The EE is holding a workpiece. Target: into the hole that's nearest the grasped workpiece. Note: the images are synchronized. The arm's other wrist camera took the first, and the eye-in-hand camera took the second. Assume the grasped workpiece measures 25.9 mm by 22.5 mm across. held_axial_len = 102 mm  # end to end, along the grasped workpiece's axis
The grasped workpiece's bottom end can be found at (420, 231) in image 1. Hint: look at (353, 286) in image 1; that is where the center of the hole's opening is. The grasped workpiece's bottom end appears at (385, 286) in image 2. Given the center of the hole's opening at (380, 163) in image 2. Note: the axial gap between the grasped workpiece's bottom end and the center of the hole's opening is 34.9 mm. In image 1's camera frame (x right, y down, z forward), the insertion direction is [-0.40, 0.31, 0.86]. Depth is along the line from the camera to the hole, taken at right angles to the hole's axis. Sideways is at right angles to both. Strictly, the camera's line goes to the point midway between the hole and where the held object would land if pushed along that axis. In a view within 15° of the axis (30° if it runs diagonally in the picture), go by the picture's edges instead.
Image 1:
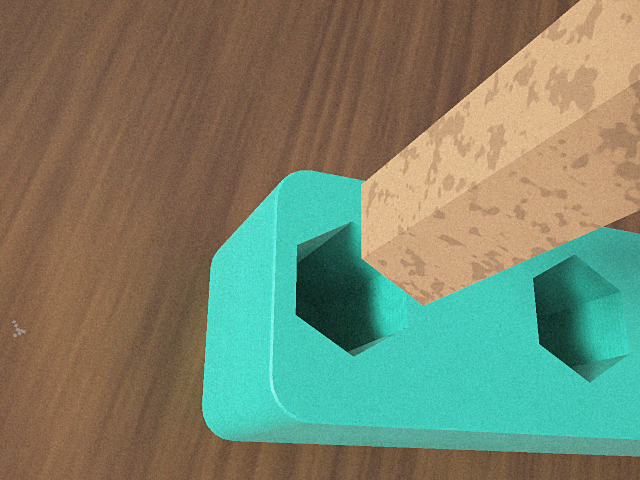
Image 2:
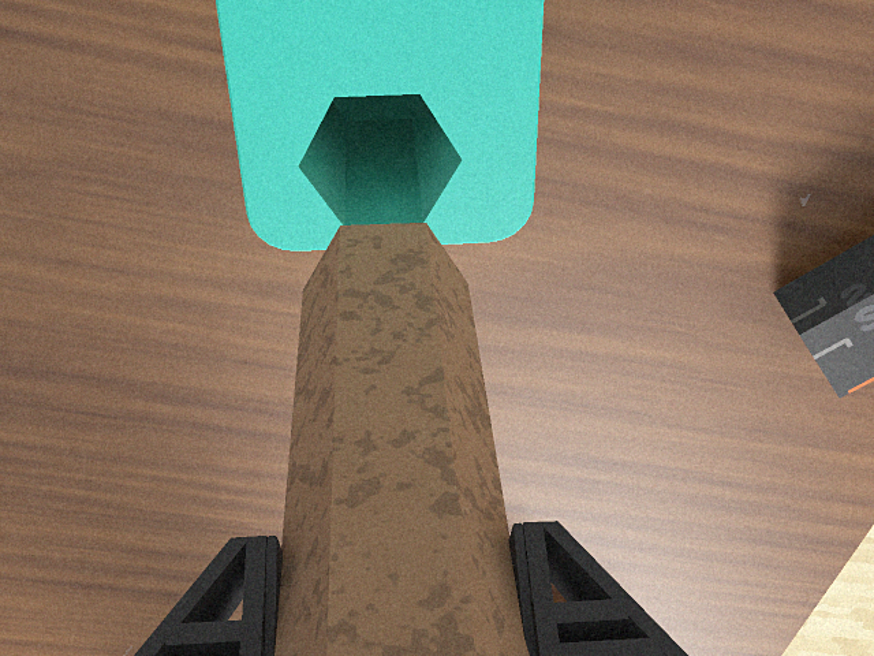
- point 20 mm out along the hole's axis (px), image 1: (399, 260)
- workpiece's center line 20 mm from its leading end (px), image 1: (492, 187)
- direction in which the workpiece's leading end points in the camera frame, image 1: [-0.40, 0.31, 0.86]
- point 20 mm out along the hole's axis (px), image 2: (382, 216)
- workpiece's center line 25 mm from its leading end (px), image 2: (389, 387)
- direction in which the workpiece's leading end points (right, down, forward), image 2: [-0.07, -0.59, 0.81]
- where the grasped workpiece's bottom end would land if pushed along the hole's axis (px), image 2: (381, 183)
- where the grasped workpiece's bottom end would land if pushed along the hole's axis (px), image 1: (335, 284)

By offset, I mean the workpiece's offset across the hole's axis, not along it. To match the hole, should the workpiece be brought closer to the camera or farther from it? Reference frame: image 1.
Farther

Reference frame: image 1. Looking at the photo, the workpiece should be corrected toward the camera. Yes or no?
No

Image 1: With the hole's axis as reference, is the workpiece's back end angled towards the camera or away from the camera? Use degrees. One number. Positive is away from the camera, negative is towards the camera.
0.0

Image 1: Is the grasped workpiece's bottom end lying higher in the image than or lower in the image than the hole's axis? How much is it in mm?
2.3 mm higher

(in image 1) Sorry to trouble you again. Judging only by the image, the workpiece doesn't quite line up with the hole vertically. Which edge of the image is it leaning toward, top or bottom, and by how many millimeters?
Top, 2.3 mm
